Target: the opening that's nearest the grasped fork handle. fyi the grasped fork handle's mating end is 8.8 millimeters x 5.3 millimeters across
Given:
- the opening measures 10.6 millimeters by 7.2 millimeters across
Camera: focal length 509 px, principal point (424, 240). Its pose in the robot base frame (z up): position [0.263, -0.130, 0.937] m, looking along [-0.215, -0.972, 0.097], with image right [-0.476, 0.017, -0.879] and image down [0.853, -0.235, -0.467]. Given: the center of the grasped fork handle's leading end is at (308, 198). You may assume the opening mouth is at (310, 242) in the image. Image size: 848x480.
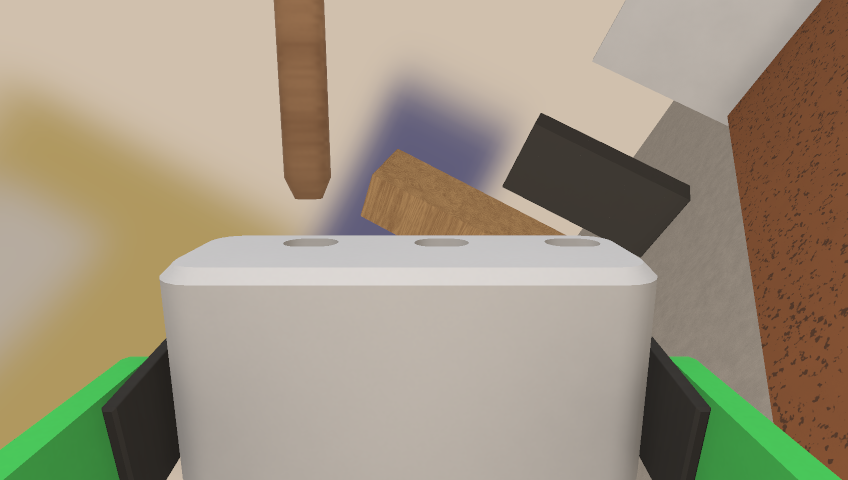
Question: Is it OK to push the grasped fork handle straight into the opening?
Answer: Yes. It's lined up and straight, so push it straight in.
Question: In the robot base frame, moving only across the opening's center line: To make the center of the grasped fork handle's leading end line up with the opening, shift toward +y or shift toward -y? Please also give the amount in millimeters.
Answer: 0.0 mm
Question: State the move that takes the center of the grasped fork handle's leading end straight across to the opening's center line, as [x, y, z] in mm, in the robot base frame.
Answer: [0.0, 0.0, 0.0]
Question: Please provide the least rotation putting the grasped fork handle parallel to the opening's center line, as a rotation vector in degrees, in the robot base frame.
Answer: [0, 0, 0]
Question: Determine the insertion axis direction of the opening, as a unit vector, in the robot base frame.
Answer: [0.79, -0.44, -0.43]
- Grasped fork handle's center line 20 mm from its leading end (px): (303, 89)
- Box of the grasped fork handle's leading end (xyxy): [294, 197, 322, 199]
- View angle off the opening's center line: 78°
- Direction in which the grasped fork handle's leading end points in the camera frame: [0.00, 0.98, 0.22]
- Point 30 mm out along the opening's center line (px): (303, 82)
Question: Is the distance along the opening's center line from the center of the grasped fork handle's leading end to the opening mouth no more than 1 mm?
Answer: No
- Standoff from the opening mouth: 8.7 mm
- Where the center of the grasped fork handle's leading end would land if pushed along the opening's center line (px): (310, 242)
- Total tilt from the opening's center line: 0°
